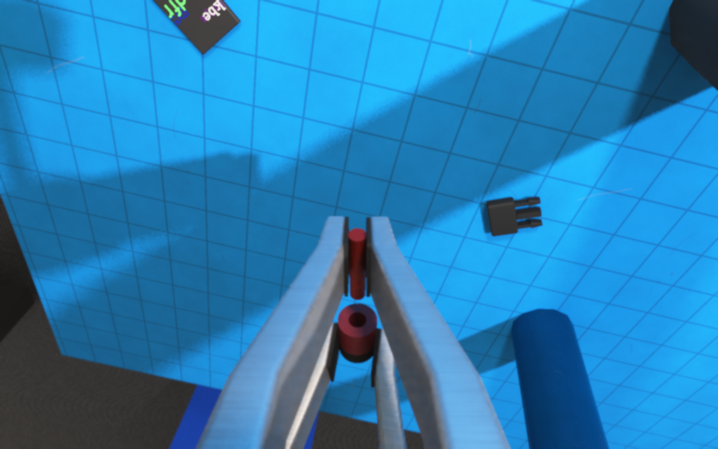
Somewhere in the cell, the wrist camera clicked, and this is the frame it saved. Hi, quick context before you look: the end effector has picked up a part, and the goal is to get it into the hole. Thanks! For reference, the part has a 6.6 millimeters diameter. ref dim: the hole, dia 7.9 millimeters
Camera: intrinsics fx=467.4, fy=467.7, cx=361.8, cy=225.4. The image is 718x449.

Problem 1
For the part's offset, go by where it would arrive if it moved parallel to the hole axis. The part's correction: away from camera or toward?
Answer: Toward the camera.
